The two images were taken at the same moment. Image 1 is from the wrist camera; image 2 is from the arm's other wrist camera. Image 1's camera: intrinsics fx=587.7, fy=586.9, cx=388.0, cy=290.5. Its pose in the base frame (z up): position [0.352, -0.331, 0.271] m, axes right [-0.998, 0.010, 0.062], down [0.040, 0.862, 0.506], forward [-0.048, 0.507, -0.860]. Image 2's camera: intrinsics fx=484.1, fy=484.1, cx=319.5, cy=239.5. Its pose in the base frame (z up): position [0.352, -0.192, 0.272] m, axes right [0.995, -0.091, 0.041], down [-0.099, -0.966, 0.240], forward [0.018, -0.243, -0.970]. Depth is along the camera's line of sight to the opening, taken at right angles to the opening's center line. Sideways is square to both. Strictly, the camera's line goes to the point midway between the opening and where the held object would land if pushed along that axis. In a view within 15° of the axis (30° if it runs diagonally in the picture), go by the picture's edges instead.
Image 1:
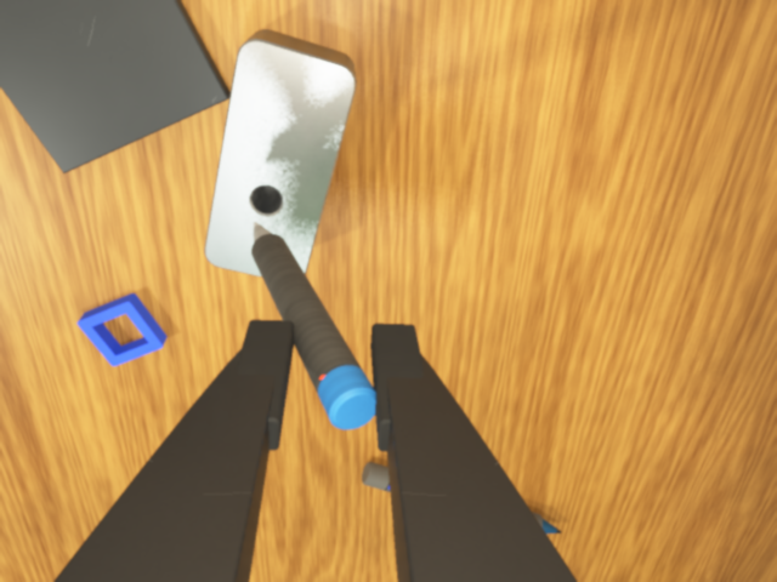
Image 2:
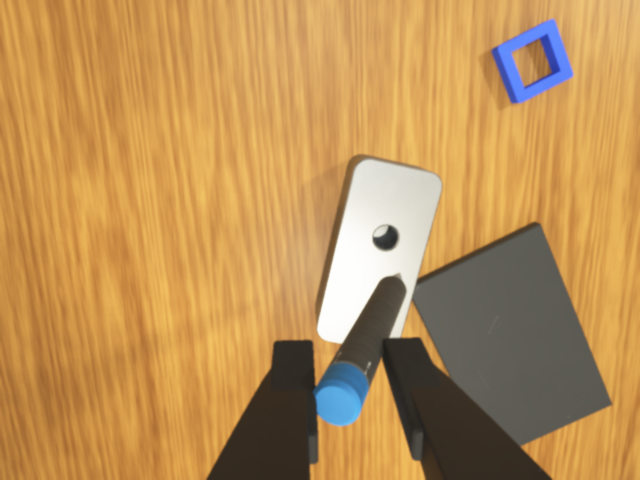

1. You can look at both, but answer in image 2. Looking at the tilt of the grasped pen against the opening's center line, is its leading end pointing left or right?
Right

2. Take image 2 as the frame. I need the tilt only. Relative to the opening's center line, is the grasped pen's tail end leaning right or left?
Left

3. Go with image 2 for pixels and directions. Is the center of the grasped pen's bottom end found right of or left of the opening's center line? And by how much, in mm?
0 mm

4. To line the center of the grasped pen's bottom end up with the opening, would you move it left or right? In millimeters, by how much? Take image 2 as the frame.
0 mm

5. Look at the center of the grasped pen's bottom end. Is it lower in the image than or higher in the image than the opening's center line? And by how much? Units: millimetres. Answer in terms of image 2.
6 mm lower

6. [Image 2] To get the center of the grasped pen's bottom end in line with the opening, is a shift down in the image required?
No
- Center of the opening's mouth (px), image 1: [266, 200]
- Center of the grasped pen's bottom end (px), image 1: [254, 223]
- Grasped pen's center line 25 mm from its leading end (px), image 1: [273, 257]
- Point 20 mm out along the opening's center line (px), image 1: [259, 222]
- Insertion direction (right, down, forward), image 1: [-0.06, -0.51, 0.86]
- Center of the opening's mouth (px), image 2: [386, 238]
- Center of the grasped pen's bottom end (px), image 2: [399, 273]
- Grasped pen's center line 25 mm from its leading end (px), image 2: [389, 294]
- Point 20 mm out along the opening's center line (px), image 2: [394, 249]
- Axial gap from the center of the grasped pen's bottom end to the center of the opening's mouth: 34 mm
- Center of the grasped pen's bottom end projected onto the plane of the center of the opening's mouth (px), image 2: [384, 250]
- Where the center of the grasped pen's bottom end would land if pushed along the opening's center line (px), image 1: [267, 186]
